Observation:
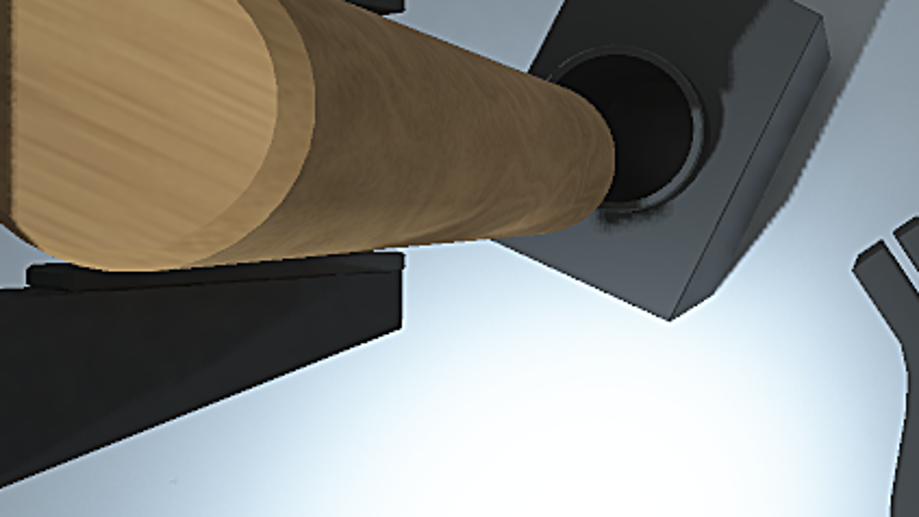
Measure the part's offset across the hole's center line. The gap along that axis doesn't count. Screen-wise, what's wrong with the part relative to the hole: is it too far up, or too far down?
It's too far down on the screen.

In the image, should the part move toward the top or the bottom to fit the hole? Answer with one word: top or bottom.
top

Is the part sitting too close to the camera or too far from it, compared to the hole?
Too far

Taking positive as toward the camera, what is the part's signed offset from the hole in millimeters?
-10.4 mm

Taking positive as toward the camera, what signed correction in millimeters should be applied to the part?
+10.4 mm
